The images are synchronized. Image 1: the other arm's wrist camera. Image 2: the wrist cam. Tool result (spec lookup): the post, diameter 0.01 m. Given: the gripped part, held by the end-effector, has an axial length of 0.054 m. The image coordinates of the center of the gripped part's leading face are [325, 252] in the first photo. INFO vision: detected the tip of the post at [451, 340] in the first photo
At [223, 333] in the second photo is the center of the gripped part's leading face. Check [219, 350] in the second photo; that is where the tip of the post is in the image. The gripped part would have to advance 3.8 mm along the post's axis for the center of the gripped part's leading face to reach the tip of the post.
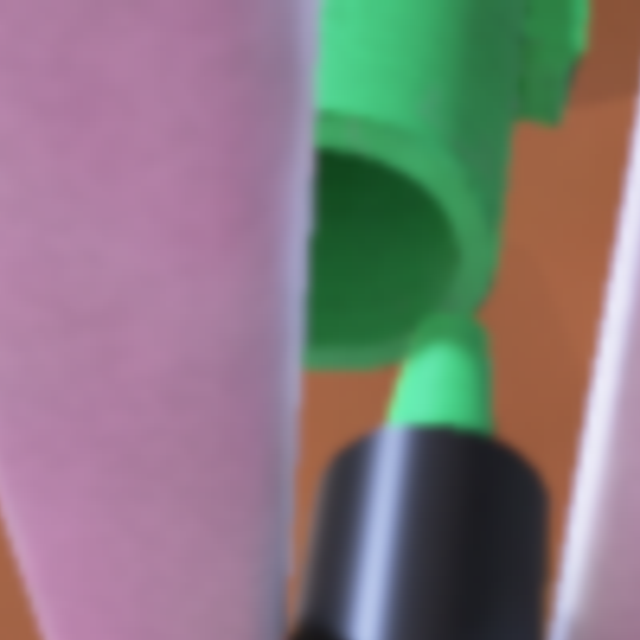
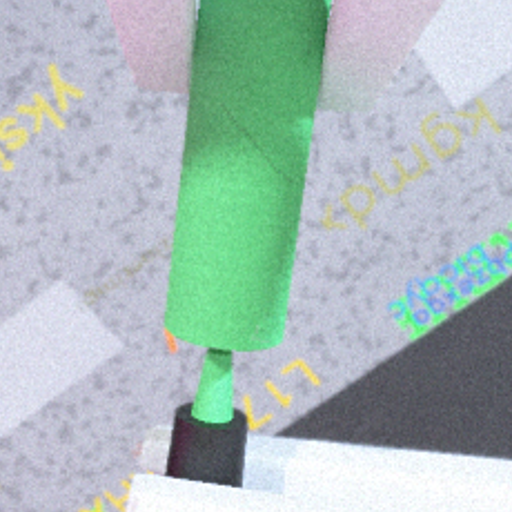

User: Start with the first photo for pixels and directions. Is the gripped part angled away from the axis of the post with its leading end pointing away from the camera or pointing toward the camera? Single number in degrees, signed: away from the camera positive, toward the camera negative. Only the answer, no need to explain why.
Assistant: 0
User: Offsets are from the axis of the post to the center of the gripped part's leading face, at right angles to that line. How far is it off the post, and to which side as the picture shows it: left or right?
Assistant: 5 mm to the left
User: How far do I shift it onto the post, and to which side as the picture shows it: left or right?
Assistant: 5 mm to the right
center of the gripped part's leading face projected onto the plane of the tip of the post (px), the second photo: [219, 364]
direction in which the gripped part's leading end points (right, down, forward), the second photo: [-0.10, 0.95, 0.31]
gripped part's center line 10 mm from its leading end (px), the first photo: [351, 67]
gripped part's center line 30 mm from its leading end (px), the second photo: [256, 65]
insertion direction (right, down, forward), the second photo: [-0.10, 0.95, 0.31]
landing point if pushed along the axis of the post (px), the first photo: [315, 326]
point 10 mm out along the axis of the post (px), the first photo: [473, 150]
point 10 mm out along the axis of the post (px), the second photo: [230, 269]
